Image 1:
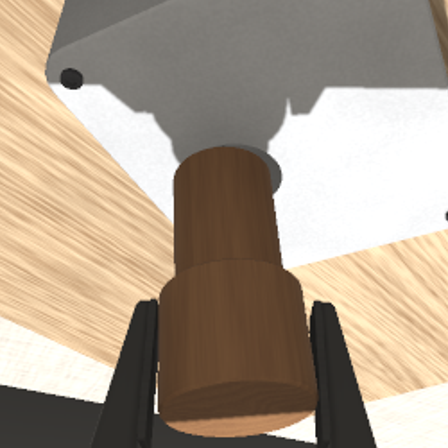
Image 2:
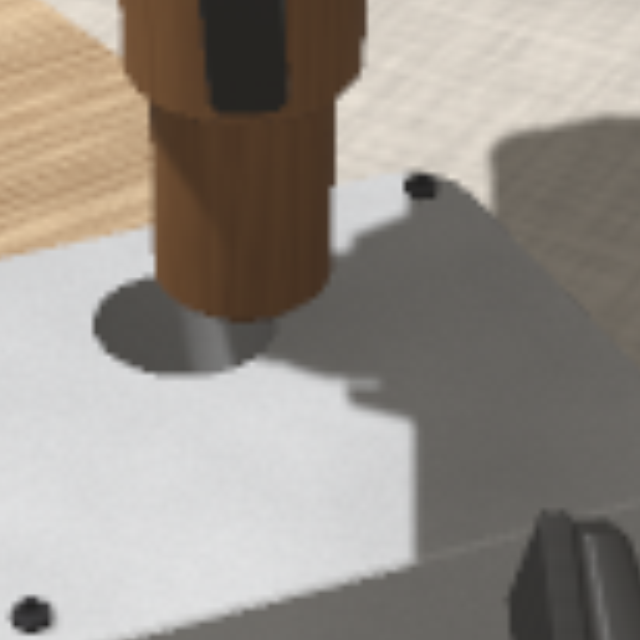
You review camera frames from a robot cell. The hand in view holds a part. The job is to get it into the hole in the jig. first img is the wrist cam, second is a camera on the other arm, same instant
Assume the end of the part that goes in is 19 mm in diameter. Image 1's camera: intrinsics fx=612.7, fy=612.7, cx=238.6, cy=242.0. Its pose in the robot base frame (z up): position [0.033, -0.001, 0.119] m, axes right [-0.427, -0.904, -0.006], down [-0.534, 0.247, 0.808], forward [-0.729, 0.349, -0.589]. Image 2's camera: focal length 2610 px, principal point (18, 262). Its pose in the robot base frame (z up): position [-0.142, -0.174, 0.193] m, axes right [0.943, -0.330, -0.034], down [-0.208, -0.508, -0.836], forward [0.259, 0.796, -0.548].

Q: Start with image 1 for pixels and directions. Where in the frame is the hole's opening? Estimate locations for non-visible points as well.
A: (234, 178)

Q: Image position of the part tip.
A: (221, 174)

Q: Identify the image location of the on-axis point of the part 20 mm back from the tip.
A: (227, 258)

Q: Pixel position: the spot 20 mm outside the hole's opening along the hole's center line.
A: (233, 256)

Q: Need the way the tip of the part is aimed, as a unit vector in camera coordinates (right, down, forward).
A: [-0.07, -0.81, 0.58]

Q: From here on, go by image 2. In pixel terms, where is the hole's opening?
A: (184, 322)

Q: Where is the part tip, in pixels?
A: (242, 277)

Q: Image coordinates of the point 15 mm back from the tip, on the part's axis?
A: (242, 163)

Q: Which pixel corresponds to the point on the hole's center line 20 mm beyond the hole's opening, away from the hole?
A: (184, 164)

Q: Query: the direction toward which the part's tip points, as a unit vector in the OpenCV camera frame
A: [0.05, 0.79, 0.61]

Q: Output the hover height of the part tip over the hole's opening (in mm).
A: 5 mm

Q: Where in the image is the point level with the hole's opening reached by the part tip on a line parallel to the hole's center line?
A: (242, 311)

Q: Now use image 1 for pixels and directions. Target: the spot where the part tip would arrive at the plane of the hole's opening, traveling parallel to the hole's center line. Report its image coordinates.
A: (222, 157)

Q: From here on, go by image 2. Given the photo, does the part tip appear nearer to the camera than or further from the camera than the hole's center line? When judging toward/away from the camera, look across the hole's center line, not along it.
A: Further

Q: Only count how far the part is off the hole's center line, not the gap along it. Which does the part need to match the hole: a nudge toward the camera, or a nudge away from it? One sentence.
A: It needs a nudge toward the camera.

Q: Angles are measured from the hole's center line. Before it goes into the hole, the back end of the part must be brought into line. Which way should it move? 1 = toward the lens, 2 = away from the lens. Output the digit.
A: 2

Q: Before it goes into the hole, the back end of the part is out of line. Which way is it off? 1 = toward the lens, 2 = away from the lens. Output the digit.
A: 1

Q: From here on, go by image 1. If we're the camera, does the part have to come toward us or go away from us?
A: away from us
